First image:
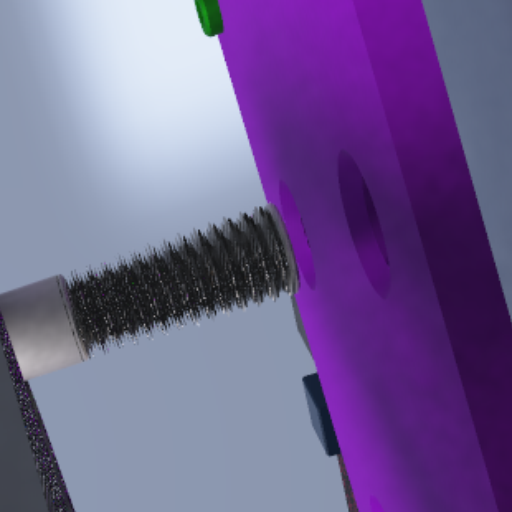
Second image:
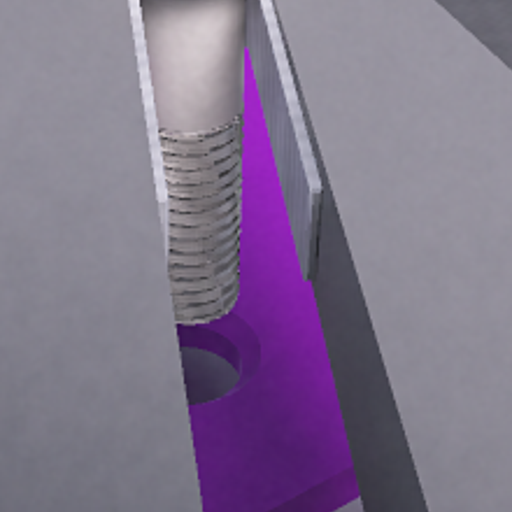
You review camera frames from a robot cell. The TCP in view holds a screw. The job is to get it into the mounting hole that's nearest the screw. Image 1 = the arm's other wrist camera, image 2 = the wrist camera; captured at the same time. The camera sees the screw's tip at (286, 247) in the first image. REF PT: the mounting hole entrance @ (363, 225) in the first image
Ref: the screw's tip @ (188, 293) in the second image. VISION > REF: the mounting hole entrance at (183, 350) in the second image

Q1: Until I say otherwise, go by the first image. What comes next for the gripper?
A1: It's lined up and straight, so push it straight in.
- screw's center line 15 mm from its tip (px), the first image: (105, 306)
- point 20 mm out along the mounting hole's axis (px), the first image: (119, 305)
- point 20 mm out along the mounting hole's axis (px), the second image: (183, 148)
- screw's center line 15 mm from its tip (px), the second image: (189, 137)
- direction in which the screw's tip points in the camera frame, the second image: [0.06, 0.81, 0.58]
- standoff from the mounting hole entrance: 6 mm
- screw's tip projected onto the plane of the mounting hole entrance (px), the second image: (188, 351)
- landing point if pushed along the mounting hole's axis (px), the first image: (363, 221)
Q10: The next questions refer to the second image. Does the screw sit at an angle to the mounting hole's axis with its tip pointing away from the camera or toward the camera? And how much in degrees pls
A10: 0 degrees
